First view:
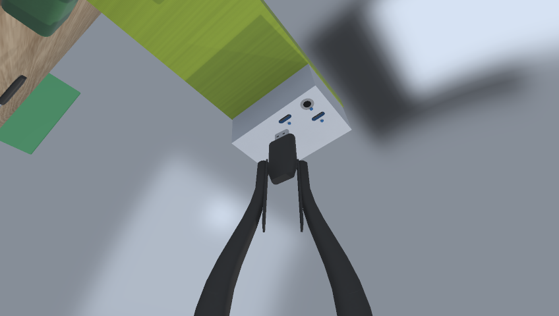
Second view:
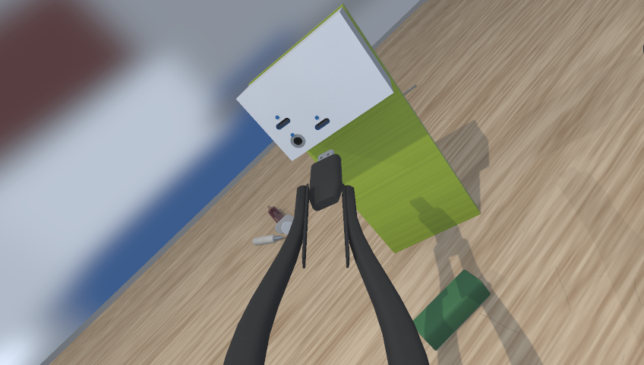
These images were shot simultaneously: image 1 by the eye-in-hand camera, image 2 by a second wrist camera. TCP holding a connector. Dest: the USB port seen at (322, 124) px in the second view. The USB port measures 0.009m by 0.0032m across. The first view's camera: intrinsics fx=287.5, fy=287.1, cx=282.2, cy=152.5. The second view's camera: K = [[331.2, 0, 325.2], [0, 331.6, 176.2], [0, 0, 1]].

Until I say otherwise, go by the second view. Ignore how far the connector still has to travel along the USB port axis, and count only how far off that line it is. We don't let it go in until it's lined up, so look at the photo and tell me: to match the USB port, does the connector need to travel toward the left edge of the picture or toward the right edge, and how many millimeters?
Toward the left edge, 5 mm
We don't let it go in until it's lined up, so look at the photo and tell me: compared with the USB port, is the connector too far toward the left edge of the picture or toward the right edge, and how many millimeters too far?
Toward the right edge, 5 mm
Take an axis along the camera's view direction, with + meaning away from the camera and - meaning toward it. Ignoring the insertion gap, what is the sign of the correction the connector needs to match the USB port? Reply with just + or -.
-
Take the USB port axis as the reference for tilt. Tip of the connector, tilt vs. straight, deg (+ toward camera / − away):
4°
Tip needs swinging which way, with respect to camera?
Away from the camera.
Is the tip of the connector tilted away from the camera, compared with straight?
No
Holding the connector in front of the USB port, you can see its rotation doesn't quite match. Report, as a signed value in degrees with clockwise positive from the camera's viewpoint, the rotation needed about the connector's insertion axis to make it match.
-7 degrees
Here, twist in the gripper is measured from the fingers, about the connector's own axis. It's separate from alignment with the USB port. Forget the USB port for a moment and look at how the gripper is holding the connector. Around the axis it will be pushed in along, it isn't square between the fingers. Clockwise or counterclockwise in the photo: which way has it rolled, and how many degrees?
counterclockwise, 31 degrees
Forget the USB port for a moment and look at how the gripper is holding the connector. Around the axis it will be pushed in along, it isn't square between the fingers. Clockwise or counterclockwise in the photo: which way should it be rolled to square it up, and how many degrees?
clockwise, 31 degrees
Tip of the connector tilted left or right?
Left
